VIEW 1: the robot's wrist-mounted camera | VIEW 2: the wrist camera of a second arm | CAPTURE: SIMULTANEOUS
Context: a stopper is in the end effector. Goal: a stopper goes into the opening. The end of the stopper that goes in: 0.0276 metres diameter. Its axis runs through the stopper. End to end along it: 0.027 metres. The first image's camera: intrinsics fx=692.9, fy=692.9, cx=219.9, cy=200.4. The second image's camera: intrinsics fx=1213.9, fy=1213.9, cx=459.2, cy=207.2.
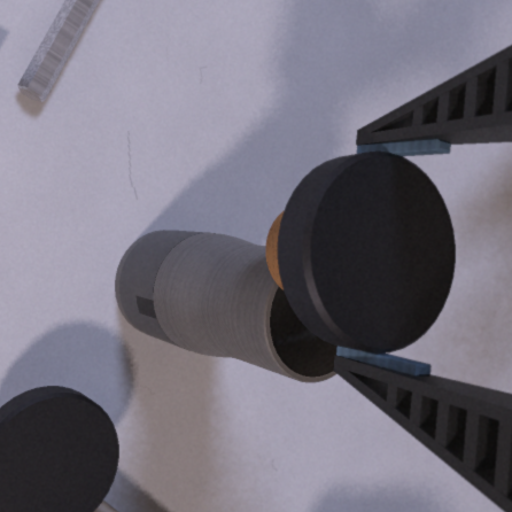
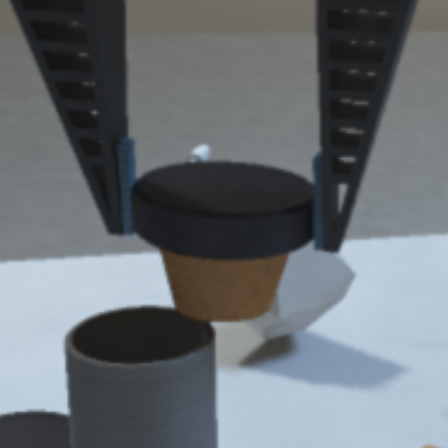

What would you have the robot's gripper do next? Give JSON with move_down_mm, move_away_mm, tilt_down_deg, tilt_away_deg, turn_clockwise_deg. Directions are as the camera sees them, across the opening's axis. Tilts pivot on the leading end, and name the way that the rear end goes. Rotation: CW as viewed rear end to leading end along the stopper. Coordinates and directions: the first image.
{"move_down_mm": 14.5, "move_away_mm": 10.4, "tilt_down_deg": 3, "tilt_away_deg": 2, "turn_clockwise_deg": 0}
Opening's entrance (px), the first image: (318, 317)
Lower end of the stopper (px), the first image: (304, 250)
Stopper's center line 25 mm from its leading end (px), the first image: (381, 251)
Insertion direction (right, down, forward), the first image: [-0.52, 0.00, 0.86]
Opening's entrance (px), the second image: (140, 334)
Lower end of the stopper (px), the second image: (222, 303)
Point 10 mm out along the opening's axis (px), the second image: (138, 290)
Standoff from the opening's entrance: 4.4 mm
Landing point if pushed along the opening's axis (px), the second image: (223, 321)
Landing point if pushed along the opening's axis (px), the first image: (292, 249)
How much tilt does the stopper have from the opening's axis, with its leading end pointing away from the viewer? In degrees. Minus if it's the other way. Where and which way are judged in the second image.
-1
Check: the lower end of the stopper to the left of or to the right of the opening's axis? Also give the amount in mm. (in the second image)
Right, 17.3 mm
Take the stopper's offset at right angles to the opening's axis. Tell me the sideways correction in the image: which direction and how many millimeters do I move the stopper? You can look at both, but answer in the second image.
Left, 17.3 mm
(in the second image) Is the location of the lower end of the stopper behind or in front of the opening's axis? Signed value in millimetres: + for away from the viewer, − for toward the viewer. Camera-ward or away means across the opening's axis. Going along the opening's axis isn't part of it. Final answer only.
4.2
